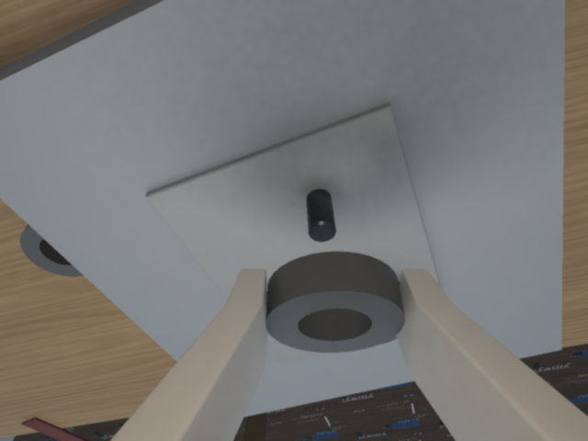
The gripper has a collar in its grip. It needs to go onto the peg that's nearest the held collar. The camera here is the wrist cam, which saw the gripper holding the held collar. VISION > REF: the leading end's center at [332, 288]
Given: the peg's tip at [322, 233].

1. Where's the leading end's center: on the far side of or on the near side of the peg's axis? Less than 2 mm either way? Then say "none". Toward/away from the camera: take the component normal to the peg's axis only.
none
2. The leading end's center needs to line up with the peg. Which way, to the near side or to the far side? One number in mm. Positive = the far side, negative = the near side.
0.6
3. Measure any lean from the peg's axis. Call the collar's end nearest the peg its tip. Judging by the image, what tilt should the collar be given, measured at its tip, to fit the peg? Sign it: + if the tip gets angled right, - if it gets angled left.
-2°
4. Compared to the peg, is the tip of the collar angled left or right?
Right.
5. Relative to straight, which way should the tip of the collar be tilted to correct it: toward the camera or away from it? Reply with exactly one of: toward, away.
away
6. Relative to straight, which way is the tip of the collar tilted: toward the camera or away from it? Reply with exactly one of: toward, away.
toward
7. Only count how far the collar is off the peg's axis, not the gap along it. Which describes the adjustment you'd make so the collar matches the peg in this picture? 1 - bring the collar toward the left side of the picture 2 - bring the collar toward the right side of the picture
1
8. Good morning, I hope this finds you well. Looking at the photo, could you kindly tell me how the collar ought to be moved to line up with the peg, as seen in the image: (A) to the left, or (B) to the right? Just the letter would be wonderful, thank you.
A
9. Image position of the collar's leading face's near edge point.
[328, 251]
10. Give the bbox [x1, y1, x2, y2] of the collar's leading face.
[267, 250, 398, 317]
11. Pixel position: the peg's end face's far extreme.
[323, 241]
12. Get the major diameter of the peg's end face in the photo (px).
23
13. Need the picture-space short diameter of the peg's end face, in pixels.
17
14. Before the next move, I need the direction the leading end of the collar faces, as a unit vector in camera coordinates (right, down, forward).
[0.00, -0.77, 0.63]
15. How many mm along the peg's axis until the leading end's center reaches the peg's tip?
26.3 mm
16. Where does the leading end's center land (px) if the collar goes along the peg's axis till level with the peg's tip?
[325, 231]
